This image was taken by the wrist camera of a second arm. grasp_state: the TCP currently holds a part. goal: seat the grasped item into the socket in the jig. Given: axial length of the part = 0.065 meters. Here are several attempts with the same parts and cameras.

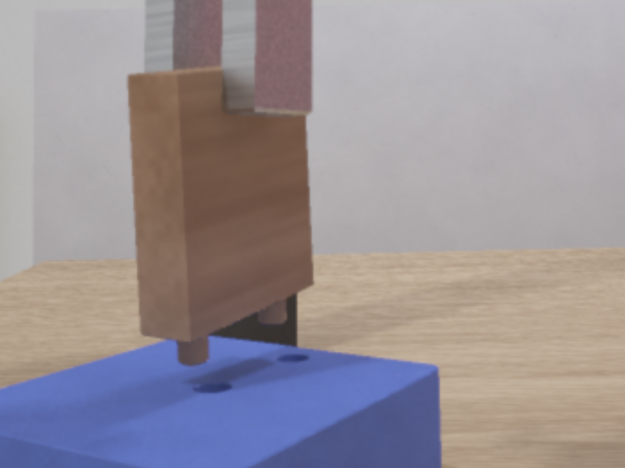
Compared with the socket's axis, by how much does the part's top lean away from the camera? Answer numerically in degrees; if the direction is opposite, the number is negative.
-6
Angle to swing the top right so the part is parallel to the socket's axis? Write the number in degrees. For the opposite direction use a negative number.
2
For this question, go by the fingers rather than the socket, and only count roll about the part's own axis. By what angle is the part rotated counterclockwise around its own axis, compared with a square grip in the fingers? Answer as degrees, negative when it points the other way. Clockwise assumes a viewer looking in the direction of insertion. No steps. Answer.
7
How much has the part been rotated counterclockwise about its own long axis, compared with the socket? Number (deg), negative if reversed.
1
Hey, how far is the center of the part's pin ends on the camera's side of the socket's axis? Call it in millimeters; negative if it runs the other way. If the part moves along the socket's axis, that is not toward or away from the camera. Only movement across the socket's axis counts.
-3
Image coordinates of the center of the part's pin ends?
(235, 340)
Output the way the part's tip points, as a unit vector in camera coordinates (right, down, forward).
[0.05, 1.00, 0.02]

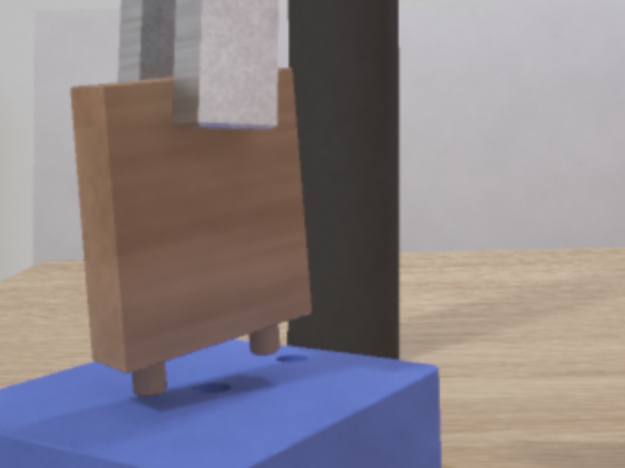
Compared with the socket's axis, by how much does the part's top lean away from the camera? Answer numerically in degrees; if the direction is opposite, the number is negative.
-4
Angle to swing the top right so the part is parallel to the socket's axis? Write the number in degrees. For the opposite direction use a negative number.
4
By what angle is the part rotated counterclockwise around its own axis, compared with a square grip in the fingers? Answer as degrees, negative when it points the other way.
2
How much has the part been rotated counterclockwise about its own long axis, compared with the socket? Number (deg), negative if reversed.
-16
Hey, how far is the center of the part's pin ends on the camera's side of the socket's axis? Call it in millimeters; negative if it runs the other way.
12
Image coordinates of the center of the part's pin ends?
(210, 370)
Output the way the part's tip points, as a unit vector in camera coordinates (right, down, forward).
[0.08, 1.00, 0.00]

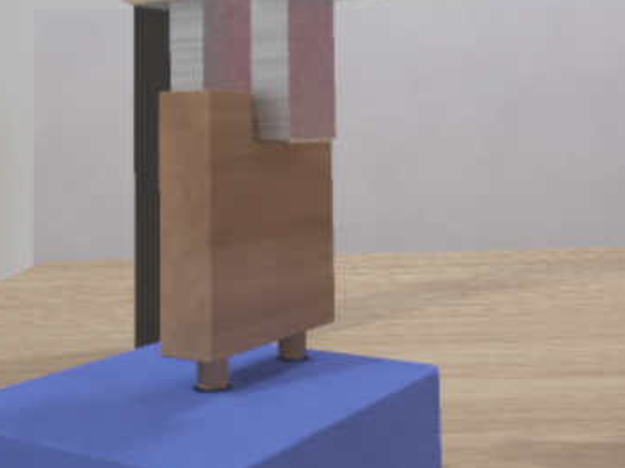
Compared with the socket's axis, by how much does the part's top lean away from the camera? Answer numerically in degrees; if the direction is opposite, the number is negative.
0
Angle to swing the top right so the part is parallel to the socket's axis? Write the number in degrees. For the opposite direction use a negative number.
0
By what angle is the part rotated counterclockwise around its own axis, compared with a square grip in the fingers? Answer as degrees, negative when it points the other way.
0
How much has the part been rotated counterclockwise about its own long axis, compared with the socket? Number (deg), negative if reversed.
0
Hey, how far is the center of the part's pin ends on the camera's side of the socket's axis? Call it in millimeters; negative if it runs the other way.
0
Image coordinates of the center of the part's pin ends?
(254, 371)
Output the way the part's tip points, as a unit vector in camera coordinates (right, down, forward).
[0.02, 1.00, -0.08]

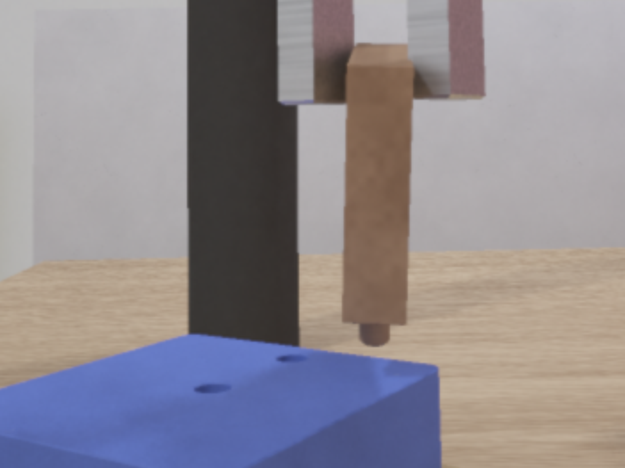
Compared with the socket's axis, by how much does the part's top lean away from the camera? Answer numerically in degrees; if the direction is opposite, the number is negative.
-11
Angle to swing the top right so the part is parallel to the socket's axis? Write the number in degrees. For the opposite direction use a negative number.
-2
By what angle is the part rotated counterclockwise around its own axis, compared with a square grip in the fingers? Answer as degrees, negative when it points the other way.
28
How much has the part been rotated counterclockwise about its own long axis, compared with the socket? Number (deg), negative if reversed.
29
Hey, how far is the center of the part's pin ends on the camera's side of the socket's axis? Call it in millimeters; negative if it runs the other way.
-9
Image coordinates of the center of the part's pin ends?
(375, 316)
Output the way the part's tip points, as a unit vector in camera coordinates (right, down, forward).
[-0.02, 0.99, 0.11]

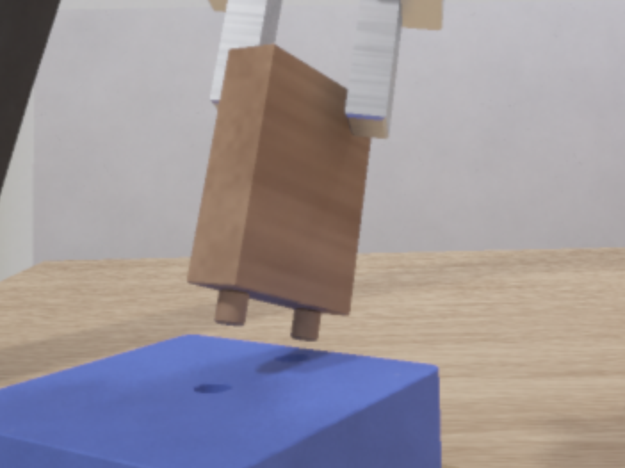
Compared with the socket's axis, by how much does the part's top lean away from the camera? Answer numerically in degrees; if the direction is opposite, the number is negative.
15
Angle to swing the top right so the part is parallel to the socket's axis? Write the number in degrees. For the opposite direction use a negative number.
-10
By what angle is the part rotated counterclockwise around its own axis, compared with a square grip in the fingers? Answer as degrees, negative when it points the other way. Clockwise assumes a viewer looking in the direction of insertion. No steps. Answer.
-27
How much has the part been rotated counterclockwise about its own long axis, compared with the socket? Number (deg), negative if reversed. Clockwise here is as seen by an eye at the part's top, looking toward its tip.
-1
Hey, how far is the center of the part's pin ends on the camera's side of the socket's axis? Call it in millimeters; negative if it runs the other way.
-5
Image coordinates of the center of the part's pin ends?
(268, 333)
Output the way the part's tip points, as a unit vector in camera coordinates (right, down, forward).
[-0.13, 0.93, -0.34]
